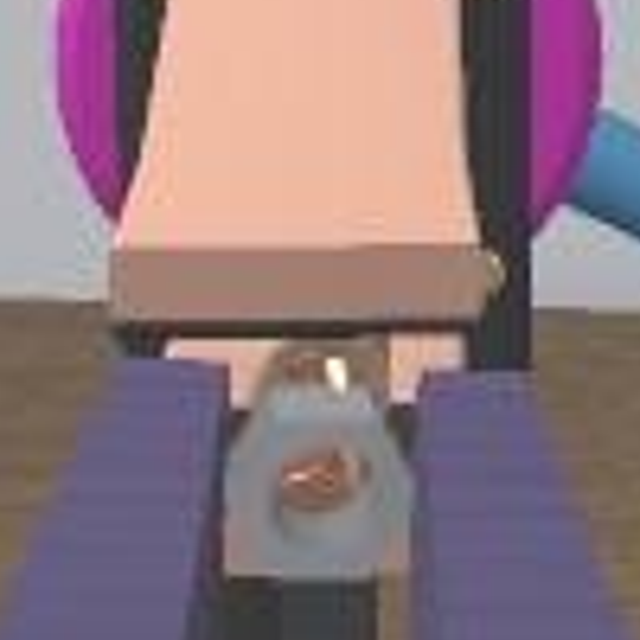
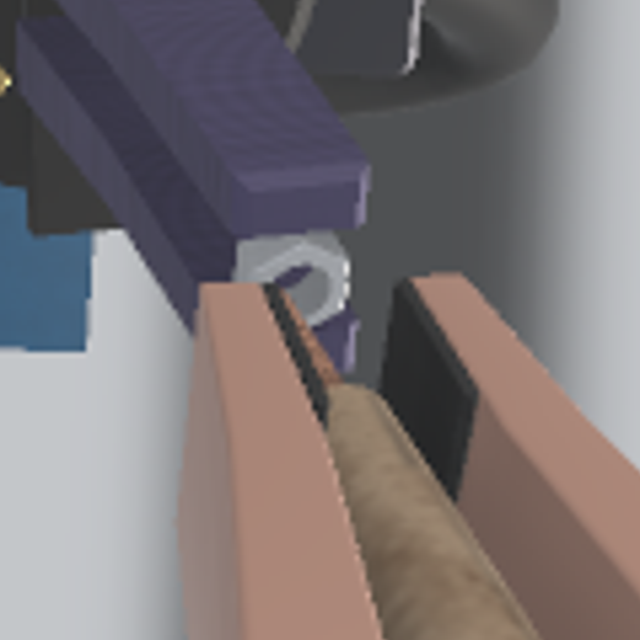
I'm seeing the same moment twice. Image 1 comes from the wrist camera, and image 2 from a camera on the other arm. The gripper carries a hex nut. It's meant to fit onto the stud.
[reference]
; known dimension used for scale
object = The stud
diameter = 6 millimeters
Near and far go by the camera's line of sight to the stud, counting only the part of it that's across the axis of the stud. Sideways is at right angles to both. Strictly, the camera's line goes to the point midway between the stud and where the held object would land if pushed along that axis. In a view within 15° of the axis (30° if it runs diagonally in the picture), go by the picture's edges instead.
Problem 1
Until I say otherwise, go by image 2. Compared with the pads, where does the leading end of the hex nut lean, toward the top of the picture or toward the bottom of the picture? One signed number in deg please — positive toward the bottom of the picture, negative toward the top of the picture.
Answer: 7
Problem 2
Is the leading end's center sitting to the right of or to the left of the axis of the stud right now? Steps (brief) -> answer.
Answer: Leading end at (299,293), stud at (260,312)
Gap along the axis ≈ 3.0 mm
Pushed straight on, it lands at (308,307)
Its miss has a component of 43.2 px to the right
Scale that way ≈ 11.04 px/mm
Offset = 43.2 / 11.04 = 3.9 mm
Final answer: right
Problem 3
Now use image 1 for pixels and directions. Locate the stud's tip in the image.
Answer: (314,517)
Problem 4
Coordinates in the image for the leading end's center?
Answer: (314,464)
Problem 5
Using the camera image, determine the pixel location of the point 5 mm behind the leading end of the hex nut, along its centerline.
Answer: (324,499)
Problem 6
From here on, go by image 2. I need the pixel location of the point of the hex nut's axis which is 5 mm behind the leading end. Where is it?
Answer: (284,263)
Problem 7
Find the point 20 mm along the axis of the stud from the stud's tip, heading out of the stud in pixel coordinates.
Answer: (205,220)
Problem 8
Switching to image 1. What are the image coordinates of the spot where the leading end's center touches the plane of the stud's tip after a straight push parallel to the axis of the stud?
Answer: (315,445)
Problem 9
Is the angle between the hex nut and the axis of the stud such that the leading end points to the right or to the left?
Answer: left
